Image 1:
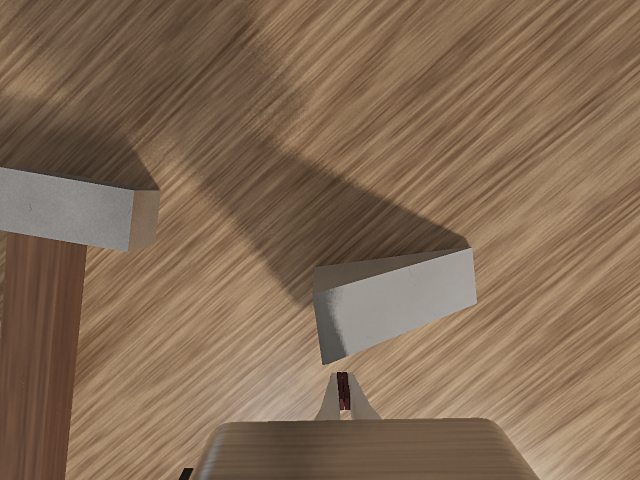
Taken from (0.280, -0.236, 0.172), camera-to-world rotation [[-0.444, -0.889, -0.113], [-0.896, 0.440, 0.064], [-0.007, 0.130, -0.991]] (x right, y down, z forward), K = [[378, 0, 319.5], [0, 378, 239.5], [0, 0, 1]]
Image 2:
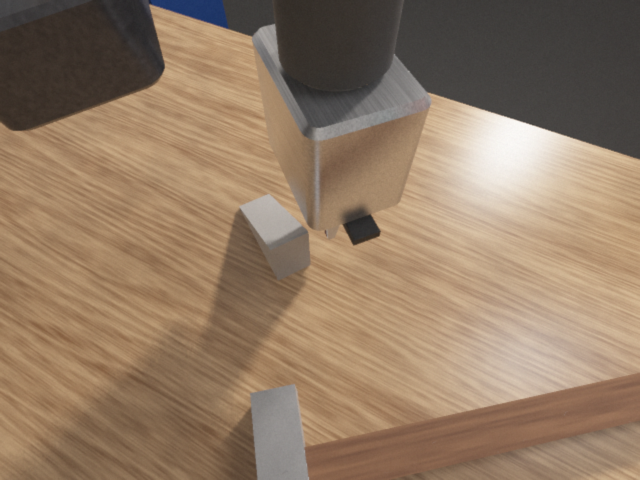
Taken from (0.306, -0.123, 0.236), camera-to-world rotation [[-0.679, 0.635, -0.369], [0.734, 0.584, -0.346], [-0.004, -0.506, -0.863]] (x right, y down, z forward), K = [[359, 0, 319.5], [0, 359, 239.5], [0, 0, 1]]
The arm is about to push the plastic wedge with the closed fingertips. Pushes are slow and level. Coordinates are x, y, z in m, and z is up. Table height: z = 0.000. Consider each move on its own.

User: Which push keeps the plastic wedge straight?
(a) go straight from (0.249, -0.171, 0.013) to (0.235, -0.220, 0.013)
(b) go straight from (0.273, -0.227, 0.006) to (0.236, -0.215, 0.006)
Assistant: (a)
